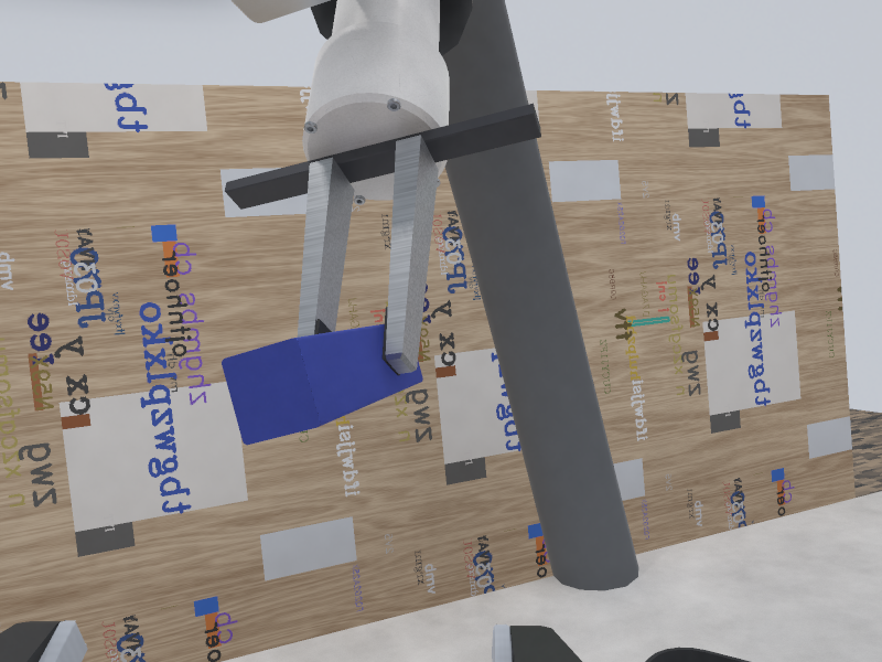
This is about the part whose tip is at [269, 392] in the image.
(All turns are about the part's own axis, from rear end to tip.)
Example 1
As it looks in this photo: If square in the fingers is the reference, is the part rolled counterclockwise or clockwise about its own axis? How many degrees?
counterclockwise, 6°
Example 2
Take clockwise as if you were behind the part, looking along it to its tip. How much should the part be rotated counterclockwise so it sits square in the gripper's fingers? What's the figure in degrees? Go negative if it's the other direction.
+6
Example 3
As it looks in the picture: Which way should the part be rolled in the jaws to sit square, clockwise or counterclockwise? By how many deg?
clockwise, 6°
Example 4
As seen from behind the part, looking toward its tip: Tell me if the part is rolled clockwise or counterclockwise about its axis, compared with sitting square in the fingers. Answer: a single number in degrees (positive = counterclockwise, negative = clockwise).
-6
